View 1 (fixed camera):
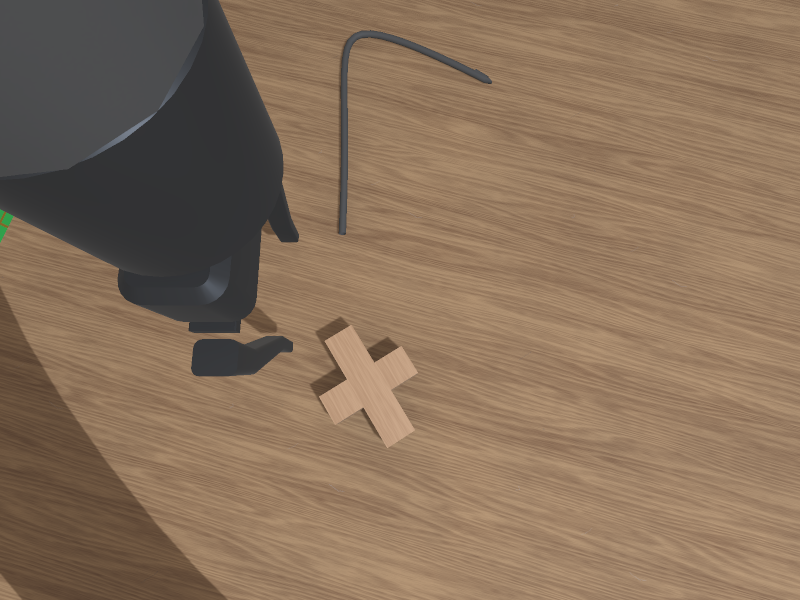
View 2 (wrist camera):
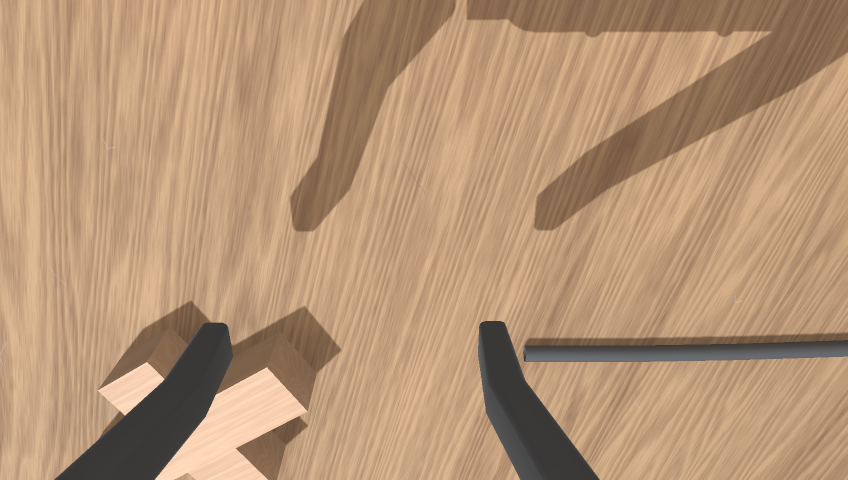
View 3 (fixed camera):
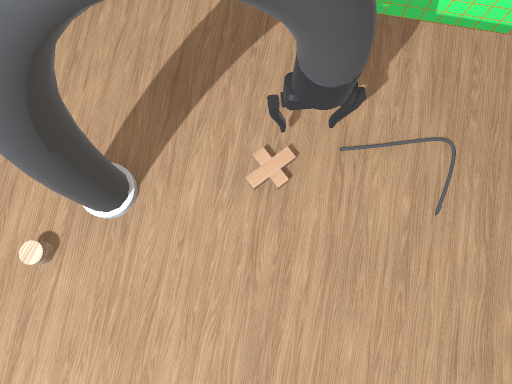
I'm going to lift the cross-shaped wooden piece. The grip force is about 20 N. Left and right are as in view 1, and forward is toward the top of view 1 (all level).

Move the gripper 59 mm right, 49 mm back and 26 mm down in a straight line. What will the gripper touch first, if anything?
The cross-shaped wooden piece
